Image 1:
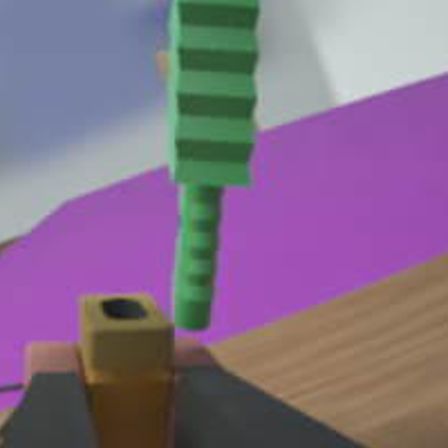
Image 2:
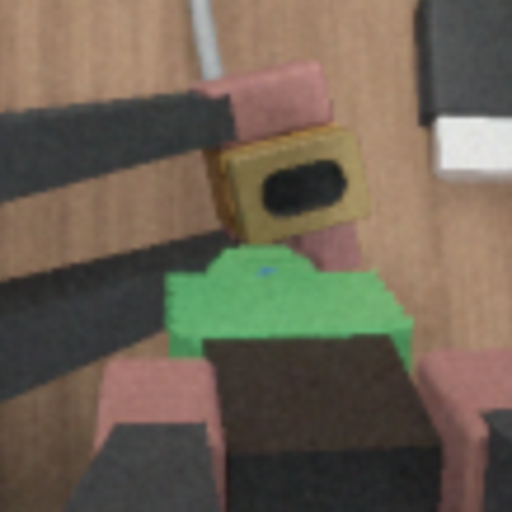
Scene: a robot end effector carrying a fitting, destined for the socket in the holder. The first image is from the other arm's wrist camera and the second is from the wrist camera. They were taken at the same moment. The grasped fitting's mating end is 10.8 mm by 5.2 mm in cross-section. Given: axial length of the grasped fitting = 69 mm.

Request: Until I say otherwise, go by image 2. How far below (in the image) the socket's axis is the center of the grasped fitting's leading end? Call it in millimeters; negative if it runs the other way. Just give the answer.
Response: 10

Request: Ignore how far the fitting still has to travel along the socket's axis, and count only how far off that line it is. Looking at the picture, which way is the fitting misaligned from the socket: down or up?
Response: Down

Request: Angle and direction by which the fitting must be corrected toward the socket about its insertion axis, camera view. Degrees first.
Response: 12° counterclockwise

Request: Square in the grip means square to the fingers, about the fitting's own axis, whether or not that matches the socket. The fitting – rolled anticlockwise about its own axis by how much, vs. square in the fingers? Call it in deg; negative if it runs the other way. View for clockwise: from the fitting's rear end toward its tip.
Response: 0

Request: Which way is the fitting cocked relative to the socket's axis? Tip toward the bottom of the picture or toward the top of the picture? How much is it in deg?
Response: 2° up

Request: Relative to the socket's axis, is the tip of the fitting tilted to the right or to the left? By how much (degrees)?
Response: 9° right

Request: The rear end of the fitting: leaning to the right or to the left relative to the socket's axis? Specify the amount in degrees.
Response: 9° left

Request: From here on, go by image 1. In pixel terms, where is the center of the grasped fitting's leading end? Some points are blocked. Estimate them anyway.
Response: (190,314)

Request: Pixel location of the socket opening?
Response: (123,308)

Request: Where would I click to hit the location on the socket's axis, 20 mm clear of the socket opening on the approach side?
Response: (124,179)

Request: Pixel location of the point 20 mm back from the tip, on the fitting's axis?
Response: (201,175)

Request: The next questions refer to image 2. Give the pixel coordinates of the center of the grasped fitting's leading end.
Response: (257,265)

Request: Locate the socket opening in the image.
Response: (304,188)

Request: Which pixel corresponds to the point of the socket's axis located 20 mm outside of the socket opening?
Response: (350,212)

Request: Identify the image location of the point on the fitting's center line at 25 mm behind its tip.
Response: (276,319)

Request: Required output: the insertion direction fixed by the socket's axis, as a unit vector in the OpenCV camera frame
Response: [-0.20, -0.15, 0.97]

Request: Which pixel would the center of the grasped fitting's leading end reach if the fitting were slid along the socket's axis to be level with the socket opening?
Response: (254,263)

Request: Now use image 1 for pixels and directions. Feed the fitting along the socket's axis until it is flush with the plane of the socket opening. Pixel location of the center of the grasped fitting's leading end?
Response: (189,324)
